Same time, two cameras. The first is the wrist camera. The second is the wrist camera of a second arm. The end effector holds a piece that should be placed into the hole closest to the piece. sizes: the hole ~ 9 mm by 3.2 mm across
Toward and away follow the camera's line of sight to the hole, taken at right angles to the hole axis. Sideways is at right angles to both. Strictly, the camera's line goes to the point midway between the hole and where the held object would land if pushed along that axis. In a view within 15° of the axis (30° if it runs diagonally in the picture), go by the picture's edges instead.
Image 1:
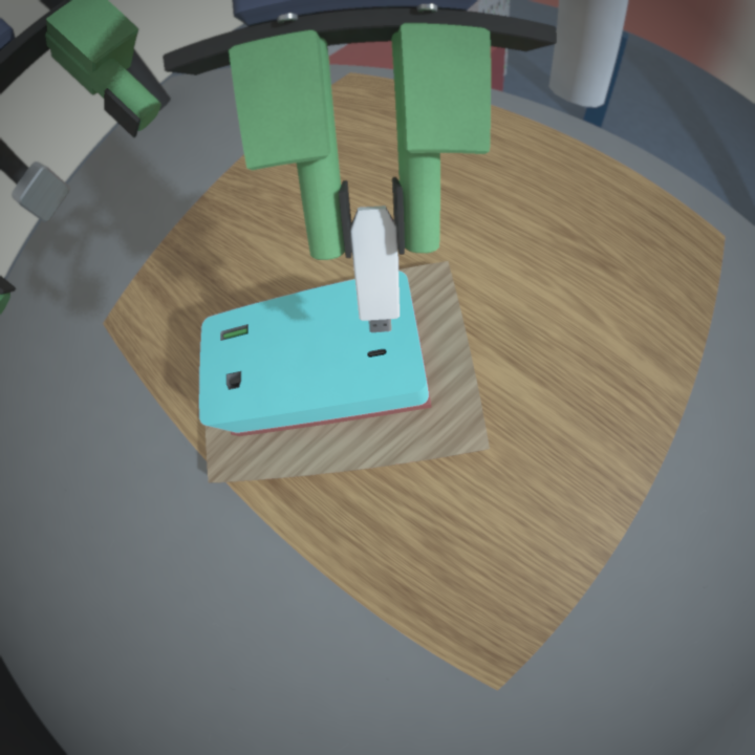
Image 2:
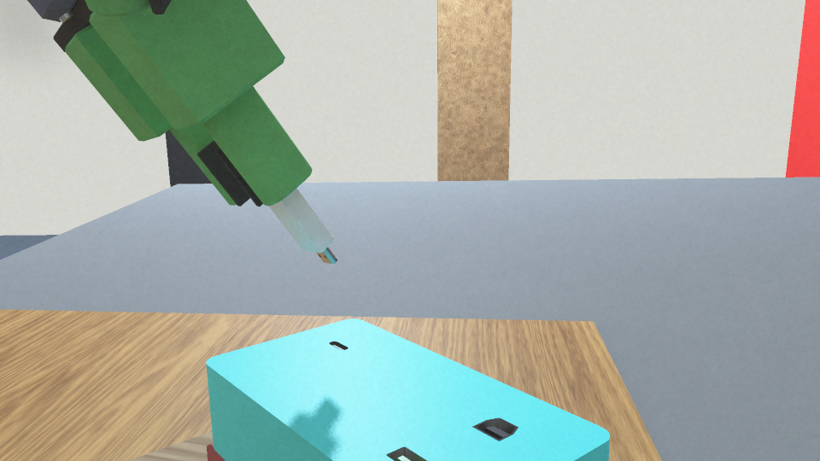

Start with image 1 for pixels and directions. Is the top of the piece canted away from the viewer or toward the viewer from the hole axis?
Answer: away
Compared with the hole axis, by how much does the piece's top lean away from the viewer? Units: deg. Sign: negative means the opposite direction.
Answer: 29
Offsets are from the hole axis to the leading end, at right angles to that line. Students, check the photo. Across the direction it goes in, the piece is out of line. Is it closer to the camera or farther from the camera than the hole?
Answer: Closer
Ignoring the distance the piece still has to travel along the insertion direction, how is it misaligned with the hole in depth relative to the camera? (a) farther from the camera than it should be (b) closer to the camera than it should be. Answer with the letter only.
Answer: b
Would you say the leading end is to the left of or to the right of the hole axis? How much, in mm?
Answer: right, 5 mm
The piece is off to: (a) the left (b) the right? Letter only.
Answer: b
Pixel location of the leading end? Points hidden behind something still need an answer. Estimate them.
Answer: [380, 330]
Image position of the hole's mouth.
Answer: [376, 353]
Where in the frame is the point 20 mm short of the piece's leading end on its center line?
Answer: [377, 281]
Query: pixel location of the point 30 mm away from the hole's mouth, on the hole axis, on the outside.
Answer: [362, 326]
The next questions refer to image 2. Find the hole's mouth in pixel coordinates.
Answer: [338, 345]
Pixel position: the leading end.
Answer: [330, 261]
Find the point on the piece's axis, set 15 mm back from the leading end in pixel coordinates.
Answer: [305, 227]
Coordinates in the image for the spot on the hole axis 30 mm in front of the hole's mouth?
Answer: [335, 259]
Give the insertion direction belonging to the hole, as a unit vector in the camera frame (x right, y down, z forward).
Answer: [0.01, 0.97, 0.22]
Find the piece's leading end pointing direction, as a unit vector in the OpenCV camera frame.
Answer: [0.51, 0.76, 0.40]
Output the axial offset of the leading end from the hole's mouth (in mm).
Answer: 28 mm
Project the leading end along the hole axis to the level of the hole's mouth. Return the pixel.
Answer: [334, 339]
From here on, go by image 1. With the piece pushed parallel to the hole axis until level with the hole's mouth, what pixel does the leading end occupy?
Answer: [390, 354]
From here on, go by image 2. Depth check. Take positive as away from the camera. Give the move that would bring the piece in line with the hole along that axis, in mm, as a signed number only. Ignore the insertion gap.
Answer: -6
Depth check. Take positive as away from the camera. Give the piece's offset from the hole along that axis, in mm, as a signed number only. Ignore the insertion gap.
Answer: +6
